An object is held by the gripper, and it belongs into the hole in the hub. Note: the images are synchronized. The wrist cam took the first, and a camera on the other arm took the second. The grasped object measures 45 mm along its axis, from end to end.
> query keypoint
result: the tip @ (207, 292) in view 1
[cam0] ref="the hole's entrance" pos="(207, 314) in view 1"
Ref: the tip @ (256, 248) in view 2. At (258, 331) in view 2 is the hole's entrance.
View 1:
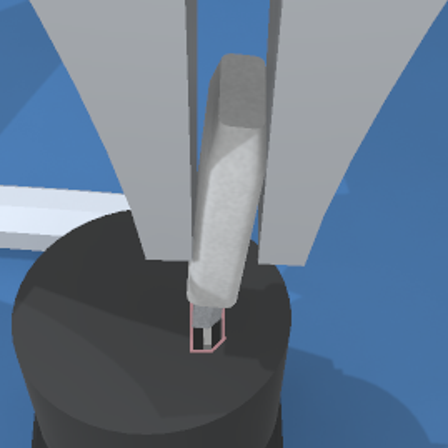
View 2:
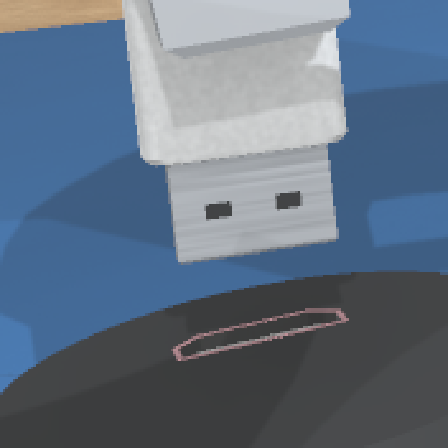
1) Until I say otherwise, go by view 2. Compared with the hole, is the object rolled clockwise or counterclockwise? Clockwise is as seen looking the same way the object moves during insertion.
Clockwise

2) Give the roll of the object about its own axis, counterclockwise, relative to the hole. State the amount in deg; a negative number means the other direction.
-3

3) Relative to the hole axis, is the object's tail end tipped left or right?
Right

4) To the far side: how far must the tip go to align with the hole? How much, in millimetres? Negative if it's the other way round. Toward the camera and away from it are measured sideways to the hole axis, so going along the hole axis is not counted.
-0.1

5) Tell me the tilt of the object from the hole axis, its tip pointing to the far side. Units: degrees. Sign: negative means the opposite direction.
-5

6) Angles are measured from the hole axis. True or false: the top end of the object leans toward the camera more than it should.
False

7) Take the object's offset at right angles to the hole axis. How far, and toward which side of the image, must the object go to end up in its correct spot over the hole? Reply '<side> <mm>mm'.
left 1.0mm

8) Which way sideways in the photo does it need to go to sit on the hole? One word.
left
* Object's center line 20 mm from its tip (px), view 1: (220, 215)
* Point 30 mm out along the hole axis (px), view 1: (208, 191)
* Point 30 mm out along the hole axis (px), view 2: (202, 6)
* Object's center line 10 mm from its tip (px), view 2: (243, 138)
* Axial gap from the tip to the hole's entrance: 7.6 mm
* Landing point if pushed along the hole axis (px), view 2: (270, 329)
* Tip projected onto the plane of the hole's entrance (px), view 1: (207, 319)
